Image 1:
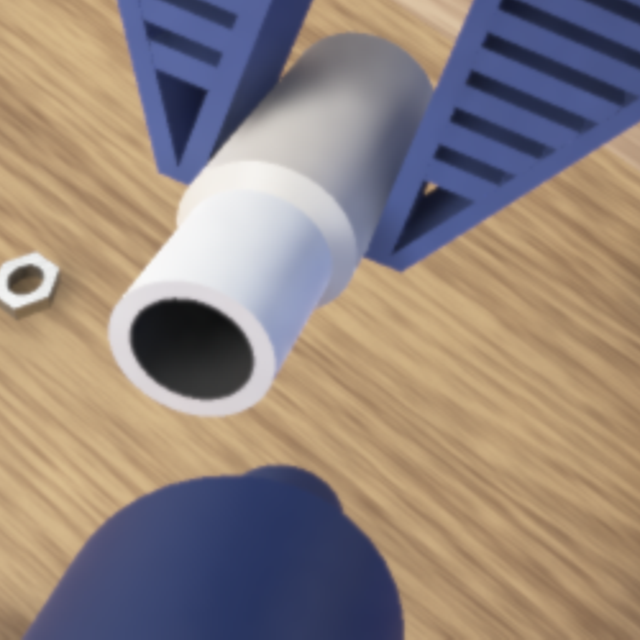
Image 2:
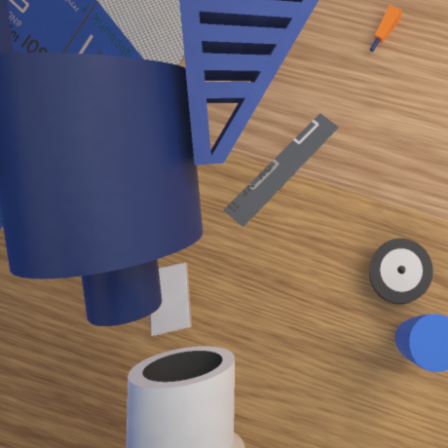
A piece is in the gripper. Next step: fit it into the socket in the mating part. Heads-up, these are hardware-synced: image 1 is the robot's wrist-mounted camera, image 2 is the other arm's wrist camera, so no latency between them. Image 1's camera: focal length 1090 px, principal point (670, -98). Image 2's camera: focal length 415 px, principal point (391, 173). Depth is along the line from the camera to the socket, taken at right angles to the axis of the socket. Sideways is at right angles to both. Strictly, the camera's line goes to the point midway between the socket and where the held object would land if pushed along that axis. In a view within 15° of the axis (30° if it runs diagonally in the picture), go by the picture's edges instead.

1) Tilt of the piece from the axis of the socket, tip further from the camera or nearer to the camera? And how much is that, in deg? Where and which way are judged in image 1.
9° further

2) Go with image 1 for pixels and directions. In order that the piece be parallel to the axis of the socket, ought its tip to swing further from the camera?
No

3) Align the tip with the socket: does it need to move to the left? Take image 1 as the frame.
Yes

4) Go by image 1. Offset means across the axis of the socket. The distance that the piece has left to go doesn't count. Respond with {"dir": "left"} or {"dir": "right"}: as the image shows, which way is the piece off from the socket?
{"dir": "right"}

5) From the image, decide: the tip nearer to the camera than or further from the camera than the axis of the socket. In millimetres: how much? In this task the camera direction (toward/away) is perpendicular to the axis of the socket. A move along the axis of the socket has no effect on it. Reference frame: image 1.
4.1 mm further

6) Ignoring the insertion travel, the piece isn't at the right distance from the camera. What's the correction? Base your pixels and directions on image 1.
Bring it closer to the camera.

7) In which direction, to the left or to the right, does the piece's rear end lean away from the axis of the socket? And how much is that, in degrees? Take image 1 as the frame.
1° right

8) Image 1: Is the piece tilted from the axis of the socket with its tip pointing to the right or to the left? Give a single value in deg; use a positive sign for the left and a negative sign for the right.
+1
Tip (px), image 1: (282, 516)
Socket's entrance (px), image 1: (191, 350)
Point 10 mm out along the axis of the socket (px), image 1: (115, 461)
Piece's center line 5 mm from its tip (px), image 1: (257, 574)
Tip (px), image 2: (126, 311)
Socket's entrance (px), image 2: (184, 364)
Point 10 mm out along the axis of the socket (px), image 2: (185, 289)
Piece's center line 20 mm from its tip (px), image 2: (110, 176)
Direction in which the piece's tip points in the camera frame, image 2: [0.03, 0.99, 0.13]
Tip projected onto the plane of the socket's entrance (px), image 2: (125, 348)
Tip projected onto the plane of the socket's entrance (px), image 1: (312, 455)

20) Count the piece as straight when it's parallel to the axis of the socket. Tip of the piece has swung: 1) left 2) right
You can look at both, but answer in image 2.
2

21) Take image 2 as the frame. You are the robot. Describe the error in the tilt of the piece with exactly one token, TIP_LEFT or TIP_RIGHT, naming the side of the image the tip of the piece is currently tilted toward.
TIP_RIGHT

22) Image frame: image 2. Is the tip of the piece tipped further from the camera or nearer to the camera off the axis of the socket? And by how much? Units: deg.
7° further

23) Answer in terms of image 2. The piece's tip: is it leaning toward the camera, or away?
away
